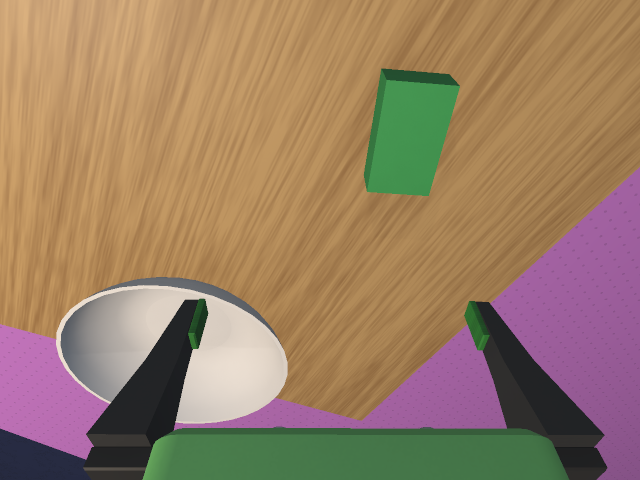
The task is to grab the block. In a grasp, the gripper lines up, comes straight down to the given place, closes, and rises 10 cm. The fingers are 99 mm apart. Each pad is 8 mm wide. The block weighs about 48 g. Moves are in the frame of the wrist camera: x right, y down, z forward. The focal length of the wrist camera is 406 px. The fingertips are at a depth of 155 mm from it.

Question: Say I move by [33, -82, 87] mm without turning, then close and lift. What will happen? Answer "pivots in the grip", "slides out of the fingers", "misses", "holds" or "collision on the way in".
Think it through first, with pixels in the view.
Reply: Open fingertips: [303, 143] and [468, 146]
Their height above the table: 7 mm
Way in: clear.
The fingers overlap it by 14 mm from their tips.
Width at the pads: 38 mm
Once gripped, the pads press on it about 5° from head-on.
Weight: about 48 g
Center of mass: [406, 135], 8 mm horizontally from the middle of where it's gripped
The pads can hold that.
Answer: holds
